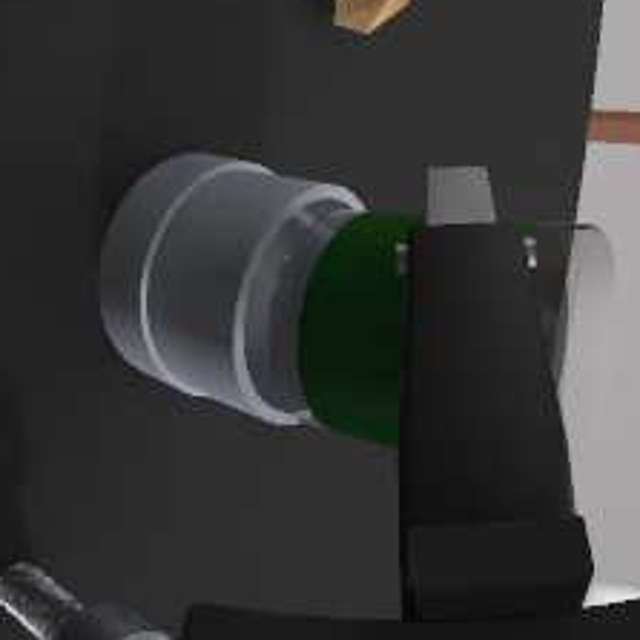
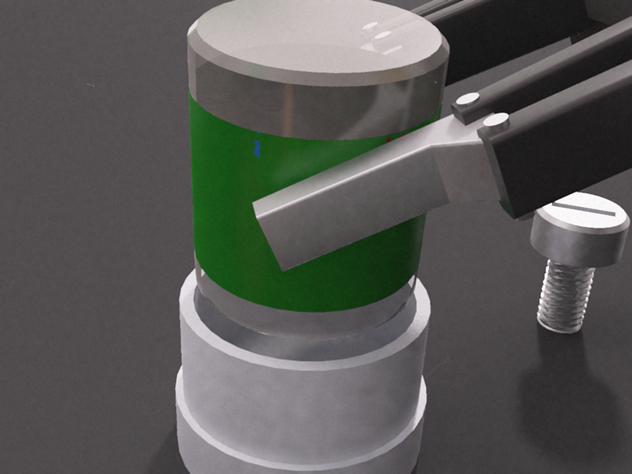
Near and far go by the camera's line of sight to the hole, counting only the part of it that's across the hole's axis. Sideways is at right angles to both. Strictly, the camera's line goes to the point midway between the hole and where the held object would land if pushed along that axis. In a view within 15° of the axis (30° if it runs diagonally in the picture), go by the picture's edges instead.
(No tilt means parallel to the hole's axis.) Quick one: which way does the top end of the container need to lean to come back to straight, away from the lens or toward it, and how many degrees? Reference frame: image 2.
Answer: Away from the lens, 5°

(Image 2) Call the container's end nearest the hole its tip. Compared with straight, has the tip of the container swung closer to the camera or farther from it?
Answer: farther

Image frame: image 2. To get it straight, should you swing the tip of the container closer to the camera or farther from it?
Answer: closer

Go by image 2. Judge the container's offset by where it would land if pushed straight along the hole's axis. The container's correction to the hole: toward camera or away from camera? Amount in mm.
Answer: Toward camera, 2 mm.
